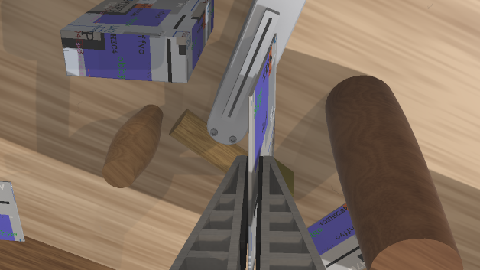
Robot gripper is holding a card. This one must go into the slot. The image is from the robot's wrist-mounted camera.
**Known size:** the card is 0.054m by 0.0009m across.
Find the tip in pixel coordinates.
(274, 95)
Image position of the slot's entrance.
(248, 70)
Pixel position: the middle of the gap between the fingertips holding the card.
(255, 170)
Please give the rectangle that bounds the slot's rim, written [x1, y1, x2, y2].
[228, 19, 271, 116]
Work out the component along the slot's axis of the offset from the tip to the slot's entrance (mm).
22.1 mm
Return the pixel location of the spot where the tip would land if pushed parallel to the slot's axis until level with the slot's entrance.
(275, 76)
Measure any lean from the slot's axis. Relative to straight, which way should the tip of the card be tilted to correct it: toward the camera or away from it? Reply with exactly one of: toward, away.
toward
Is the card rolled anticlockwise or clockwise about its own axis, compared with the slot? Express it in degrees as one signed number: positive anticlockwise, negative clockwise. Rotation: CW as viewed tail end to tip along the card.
22
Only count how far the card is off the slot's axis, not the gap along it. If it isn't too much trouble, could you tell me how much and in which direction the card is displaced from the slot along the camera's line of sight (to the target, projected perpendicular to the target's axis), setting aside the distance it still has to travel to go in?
1.4 mm away from the camera
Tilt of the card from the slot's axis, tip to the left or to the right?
Right
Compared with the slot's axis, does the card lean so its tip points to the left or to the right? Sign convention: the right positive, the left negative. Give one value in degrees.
4
